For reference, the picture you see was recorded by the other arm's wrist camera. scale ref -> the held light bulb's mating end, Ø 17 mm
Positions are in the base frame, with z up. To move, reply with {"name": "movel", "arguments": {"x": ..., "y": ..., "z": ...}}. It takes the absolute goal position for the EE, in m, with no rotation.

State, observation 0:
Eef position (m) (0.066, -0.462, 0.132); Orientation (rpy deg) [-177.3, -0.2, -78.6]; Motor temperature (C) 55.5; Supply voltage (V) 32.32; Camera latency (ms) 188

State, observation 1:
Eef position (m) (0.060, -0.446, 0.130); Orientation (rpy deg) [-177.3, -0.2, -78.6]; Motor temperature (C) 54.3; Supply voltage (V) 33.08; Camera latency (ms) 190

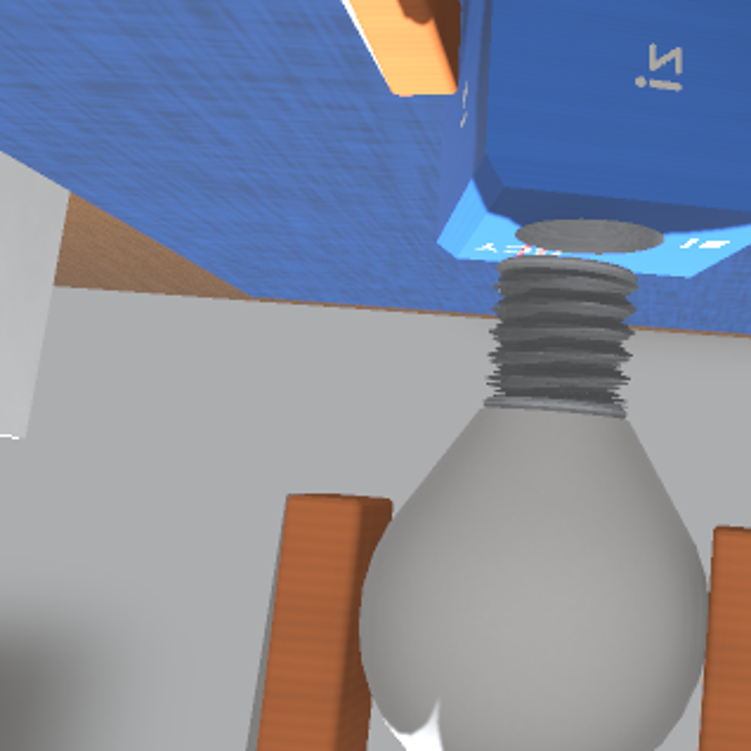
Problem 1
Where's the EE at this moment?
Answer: (0.060, -0.446, 0.130)
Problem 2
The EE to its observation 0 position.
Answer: {"name": "movel", "arguments": {"x": 0.066, "y": -0.462, "z": 0.132}}
